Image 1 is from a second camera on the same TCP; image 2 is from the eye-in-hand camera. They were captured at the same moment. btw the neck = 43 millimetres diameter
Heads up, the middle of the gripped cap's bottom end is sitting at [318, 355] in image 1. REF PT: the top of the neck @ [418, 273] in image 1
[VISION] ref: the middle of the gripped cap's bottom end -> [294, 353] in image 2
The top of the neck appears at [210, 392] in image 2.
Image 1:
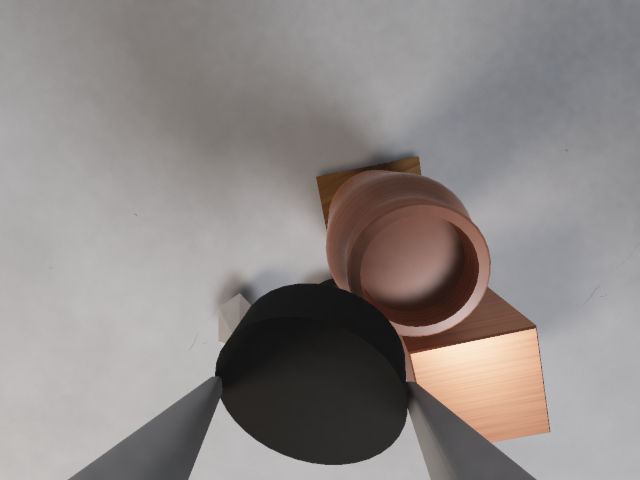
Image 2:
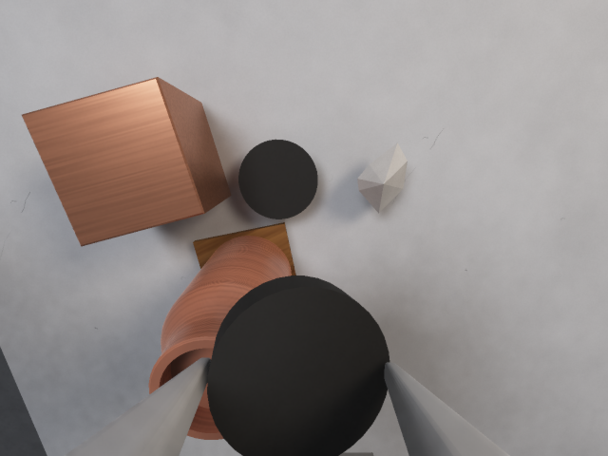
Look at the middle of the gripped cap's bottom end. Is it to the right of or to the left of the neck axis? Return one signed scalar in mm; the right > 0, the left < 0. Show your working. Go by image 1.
Leading end at [318, 355], neck at [418, 273]
Gap along the axis ≈ 10.4 mm
Pushed straight on, it lands at [320, 337]
Its miss has a component of 111.2 px to the left
Scale that way ≈ 3.24 px/mm
Offset = 111.2 / 3.24 = 34.3 mm
=> -34.3
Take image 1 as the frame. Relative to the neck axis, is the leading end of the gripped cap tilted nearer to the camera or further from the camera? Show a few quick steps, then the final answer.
Leading end at [318, 355]
10 mm back along its center line: [310, 383]
If it were straight, that would be at [316, 377]
The difference has a component of 4.5 px further from the camera
At about 3.44 px/mm, that's 4.5 / 3.44 = 1.3 mm
Its rear end leans asin(1.3 / 10) = 7° that way, so its leading end points nearer to the camera
=> Nearer
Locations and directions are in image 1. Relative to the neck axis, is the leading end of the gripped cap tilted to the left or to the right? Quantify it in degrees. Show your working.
Leading end at [318, 355]
10 mm back along its center line: [310, 383]
If it were straight, that would be at [316, 377]
The difference has a component of 7.4 px to the left
At about 3.79 px/mm, that's 7.4 / 3.79 = 2.0 mm
Its rear end leans asin(2.0 / 10) = 12° that way, so its leading end points to the right
=> 12° right
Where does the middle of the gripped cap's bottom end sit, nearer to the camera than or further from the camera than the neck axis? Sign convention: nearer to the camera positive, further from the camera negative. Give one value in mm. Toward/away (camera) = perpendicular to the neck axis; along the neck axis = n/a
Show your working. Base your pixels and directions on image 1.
Image 1: leading end at [318, 355], neck at [418, 273]
Image 2: leading end at [294, 353], neck at [210, 392]
Let g be the gap along the axis, d the offset away from image 1's camera, and s the offset to the right in image 1
s ≈ -34.3 mm
In image 1 it looks 2.5 mm out along the axis: 0.4 g + 0.83 d + 0.38 s = 2.5
In image 2 it looks -15.7 mm out along the axis: 0.68 g - 0.61 d + 0.41 s = -15.7
Solving: g = 10.0 mm, d = 13.9 mm
=> -13.9
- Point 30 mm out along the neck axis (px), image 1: [454, 319]
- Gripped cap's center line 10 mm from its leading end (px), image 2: [300, 369]
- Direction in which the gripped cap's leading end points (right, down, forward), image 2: [-0.20, -0.05, 0.98]
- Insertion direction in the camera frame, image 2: [-0.04, -0.23, 0.97]
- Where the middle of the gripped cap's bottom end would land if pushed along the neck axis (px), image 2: [294, 334]
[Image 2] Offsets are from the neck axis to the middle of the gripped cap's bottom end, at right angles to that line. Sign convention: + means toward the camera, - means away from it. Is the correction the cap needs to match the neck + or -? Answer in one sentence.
The correction is -.
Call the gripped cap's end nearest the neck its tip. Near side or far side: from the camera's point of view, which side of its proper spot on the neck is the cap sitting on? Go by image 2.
Near side
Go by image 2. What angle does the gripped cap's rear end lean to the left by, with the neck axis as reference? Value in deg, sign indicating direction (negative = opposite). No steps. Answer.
-7
